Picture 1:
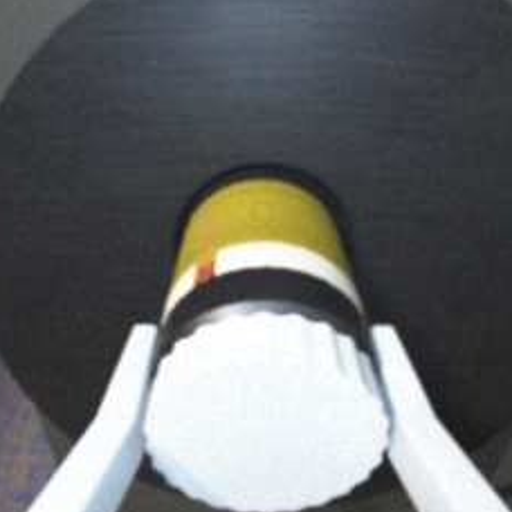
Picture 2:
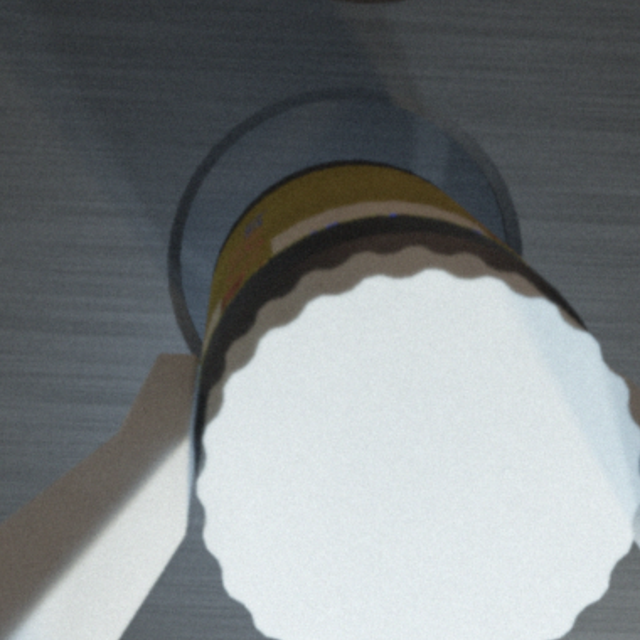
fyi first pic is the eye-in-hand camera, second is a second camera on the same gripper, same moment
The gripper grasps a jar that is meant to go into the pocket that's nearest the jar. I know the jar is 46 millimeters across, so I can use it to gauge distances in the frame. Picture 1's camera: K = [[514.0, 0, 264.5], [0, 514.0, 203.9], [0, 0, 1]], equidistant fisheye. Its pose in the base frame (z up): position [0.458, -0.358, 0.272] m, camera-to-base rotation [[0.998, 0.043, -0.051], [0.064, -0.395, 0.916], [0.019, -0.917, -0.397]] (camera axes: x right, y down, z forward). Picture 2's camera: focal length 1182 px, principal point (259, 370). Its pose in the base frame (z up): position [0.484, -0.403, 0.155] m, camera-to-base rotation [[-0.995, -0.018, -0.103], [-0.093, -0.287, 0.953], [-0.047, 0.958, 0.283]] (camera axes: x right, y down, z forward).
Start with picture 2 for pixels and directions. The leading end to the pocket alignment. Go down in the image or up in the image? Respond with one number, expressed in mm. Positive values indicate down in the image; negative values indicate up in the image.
-4.8
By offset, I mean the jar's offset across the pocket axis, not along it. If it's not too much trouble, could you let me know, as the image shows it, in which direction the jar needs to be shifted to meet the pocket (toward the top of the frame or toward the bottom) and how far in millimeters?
Toward the top of the frame, 4.8 mm
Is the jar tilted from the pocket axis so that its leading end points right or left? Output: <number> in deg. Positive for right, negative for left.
0
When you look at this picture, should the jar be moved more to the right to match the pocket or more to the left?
left
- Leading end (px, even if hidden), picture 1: (261, 237)
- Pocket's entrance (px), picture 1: (264, 250)
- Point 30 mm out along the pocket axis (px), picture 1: (266, 304)
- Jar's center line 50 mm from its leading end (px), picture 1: (263, 336)
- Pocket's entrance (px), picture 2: (345, 269)
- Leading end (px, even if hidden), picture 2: (349, 298)
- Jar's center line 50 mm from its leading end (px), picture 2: (383, 388)
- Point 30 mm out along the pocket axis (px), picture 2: (362, 312)
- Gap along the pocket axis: 0.2 mm
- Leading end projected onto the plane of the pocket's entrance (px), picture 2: (349, 298)
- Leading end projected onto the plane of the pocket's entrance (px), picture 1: (261, 236)
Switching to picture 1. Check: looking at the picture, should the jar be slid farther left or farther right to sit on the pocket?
Farther right
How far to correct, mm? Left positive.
-0.8 mm
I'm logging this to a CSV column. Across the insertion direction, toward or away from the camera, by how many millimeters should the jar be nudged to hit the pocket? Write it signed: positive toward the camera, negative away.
-4.8
